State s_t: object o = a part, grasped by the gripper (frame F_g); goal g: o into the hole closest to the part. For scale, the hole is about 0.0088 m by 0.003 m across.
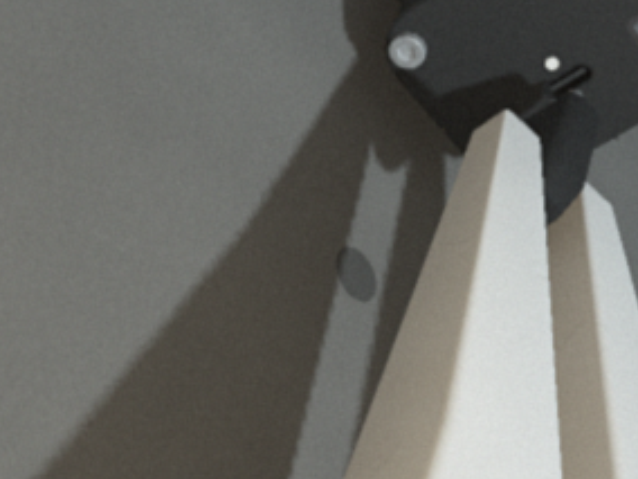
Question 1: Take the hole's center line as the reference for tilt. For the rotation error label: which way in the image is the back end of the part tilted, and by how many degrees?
Left, 6°

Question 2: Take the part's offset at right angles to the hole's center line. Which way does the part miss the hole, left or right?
left

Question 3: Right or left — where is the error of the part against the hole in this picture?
Left
